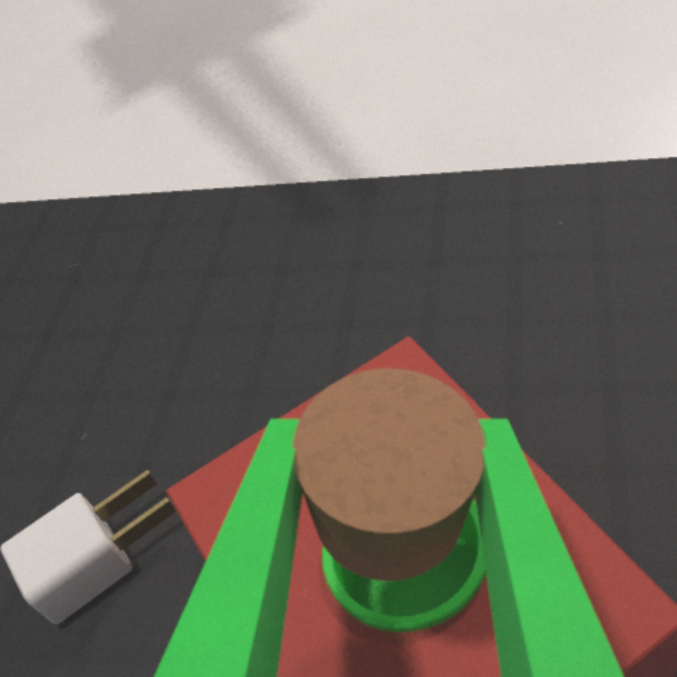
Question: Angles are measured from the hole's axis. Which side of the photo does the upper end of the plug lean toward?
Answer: The right.

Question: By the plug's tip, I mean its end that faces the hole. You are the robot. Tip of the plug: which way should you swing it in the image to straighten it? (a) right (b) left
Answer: a

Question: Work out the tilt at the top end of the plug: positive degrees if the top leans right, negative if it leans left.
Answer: +9°

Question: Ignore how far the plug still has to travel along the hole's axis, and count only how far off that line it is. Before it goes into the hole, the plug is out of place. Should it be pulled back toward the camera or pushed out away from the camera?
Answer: Pushed out

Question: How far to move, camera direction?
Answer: 2.5 mm away from the camera.

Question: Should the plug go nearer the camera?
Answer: No

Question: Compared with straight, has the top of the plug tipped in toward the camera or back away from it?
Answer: It has tipped 3 degrees in toward the camera.

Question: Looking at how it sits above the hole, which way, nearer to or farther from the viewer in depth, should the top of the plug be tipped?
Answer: Away from the viewer

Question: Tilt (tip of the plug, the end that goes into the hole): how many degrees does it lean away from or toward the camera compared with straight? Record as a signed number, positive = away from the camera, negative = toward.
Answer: 3°
